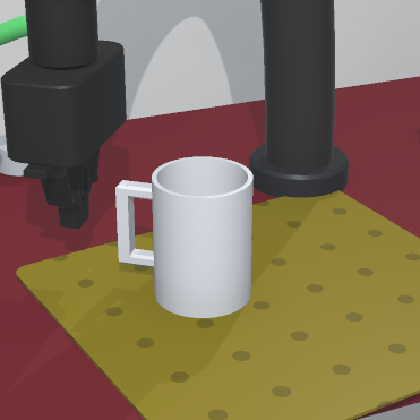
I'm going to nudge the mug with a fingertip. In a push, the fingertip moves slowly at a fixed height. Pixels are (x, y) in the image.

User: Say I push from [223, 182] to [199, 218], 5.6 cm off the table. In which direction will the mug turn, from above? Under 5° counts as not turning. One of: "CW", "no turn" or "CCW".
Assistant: no turn
